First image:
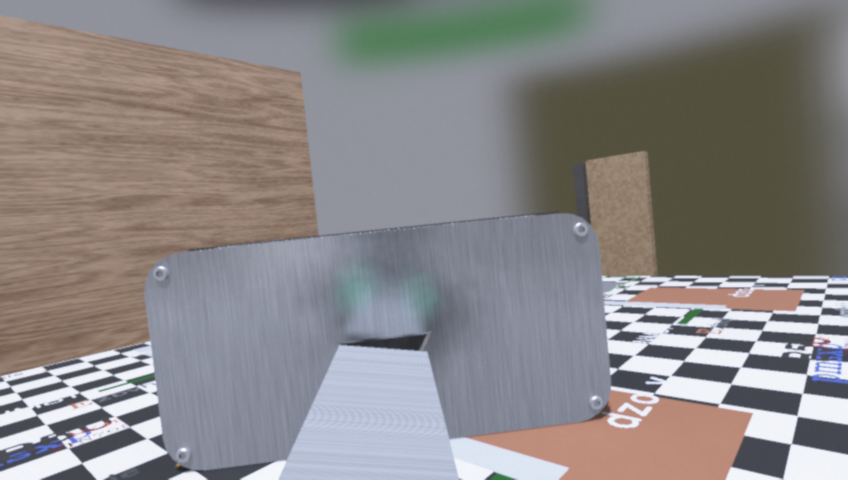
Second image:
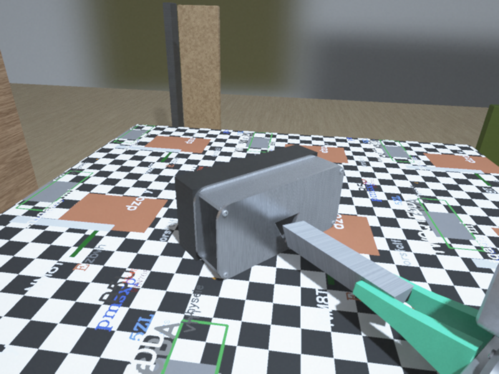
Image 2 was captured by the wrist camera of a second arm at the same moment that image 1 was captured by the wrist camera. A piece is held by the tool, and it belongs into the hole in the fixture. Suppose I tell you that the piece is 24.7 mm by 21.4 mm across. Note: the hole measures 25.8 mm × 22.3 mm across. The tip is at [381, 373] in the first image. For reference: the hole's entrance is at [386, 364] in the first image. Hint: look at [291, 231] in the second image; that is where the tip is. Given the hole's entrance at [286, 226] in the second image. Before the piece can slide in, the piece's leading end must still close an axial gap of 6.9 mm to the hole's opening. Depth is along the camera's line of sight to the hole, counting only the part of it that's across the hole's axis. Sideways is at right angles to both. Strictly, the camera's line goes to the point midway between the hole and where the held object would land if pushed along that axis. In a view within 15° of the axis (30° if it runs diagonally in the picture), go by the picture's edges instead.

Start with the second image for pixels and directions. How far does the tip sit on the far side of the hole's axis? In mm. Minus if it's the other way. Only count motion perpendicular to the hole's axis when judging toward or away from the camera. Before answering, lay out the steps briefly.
The second image: tip at [291, 231], hole at [286, 226]
The first image: tip at [381, 373], hole at [386, 364]
Let g be the gap along the axis, d the offset away from the second image's camera, and s the offset downward in the second image
s ≈ 1.2 mm
In the second image it looks 5.1 mm out along the axis: 0.81 g + 0.58 d = 5.1
In the first image it looks -1.4 mm across the axis (right is positive): 0.85 d - 0.53 s = -1.4
Solving: g = 6.9 mm, d = -0.9 mm
Final answer: -0.9

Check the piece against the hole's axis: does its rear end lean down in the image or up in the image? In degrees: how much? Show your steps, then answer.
Tip at [291, 231]
50 mm back along its center line: [341, 263]
If it were straight, that would be at [341, 263]
The difference has a component of 0.0 px up in the image
At about 1.43 px/mm, that's 0.0 / 1.43 = 0.0 mm
Its rear end leans asin(0.0 / 50) = 0° that way
Final answer: 0 degrees

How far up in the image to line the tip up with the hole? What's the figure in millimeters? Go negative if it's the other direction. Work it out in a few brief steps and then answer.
Tip at [291, 231], hole at [286, 226]
Gap along the axis ≈ 6.9 mm
Pushed straight in, it lands at [285, 227]
Its miss has a component of 1.5 px down in the image
Scale that way ≈ 1.23 px/mm
Offset = 1.5 / 1.23 = 1.2 mm
Final answer: 1.2

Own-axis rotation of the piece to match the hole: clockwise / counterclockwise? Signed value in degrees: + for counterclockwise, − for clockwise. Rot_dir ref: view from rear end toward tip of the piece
11
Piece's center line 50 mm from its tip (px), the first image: [373, 463]
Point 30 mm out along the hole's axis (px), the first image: [384, 402]
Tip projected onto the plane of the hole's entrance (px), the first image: [382, 366]
